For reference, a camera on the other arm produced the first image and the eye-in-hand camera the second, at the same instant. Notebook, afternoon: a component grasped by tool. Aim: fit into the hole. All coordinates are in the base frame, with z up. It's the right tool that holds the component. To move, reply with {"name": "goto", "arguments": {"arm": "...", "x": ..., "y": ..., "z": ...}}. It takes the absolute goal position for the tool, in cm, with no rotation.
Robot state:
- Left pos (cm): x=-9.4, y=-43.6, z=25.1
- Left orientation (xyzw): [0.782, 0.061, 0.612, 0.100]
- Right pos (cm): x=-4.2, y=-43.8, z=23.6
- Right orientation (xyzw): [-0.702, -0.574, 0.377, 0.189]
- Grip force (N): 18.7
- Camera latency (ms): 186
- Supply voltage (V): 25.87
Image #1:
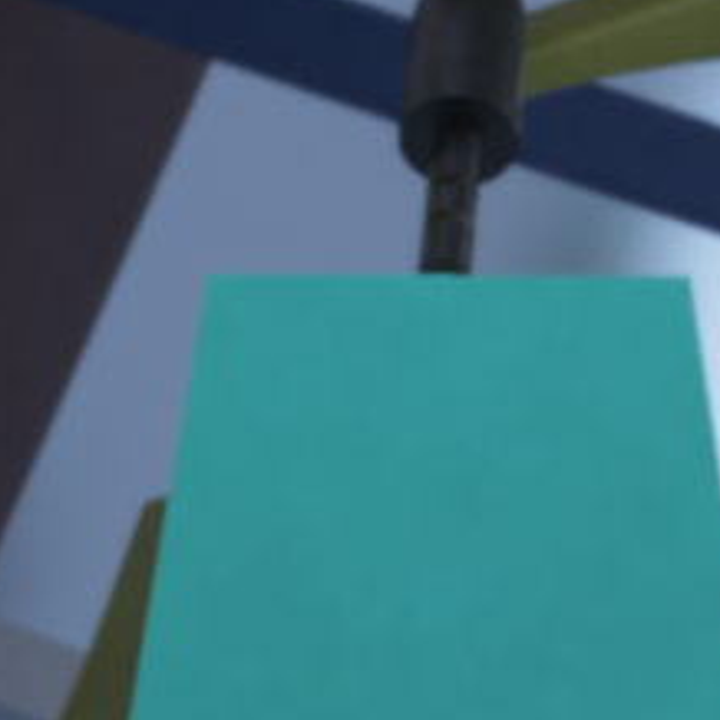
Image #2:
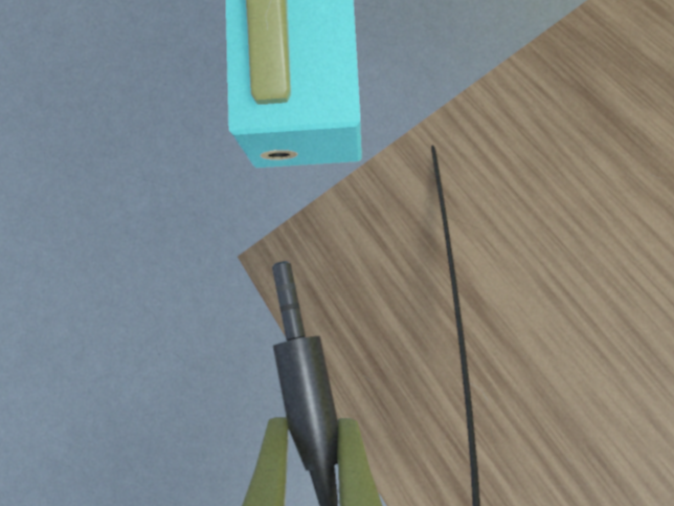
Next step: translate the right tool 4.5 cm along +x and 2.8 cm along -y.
{"name": "goto", "arguments": {"arm": "right", "x": 0.3, "y": -46.6, "z": 23.6}}
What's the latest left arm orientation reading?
[0.782, 0.061, 0.612, 0.100]
